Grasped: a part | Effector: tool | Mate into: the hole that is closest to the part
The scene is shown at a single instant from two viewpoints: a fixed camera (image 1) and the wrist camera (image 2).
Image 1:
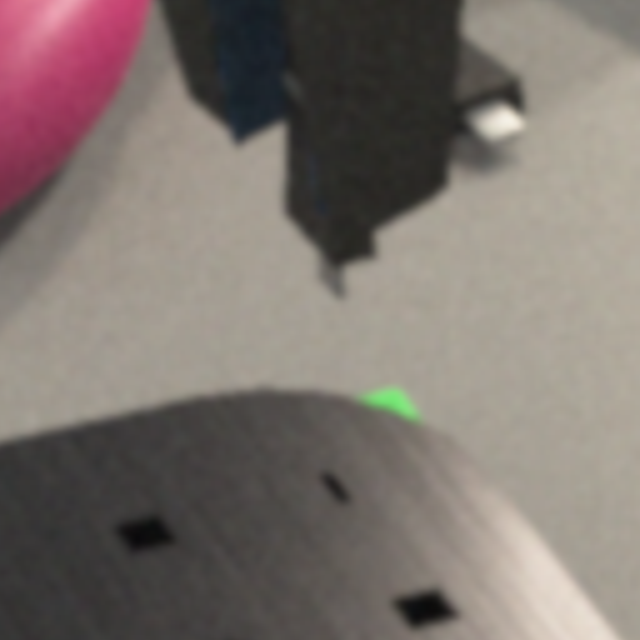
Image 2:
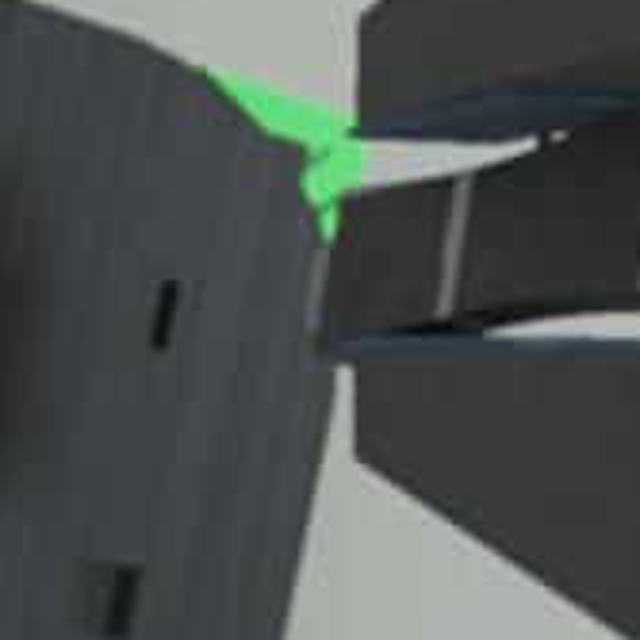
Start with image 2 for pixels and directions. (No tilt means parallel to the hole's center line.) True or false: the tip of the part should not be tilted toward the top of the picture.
False
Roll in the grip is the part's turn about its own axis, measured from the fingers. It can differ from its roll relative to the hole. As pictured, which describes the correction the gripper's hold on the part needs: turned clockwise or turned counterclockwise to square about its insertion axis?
It needs to be turned counterclockwise.
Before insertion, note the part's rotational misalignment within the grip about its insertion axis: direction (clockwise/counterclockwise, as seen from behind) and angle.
Clockwise, 13°
